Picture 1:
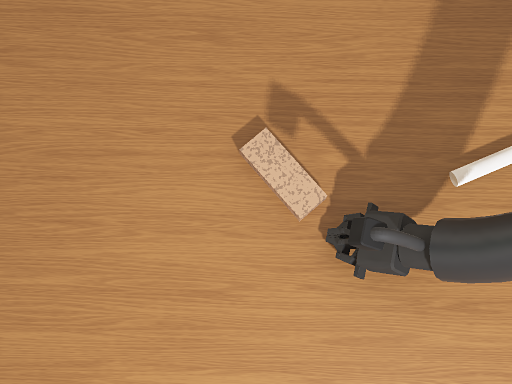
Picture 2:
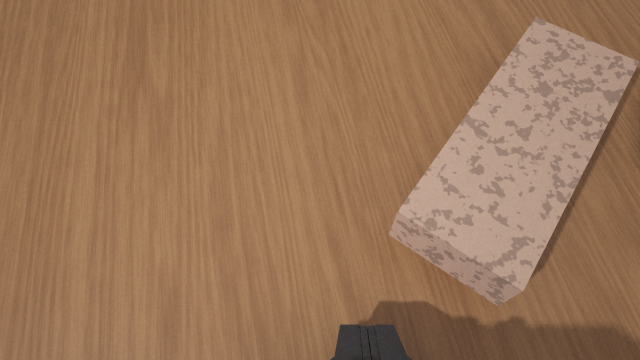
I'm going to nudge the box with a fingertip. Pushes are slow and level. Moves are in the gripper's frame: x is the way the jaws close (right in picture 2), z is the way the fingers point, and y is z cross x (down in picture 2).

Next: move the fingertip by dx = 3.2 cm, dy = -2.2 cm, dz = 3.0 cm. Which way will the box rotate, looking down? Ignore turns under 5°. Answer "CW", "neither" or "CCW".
neither

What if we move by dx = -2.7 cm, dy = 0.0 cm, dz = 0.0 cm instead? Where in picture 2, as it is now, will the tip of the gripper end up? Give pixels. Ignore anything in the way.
(276, 346)
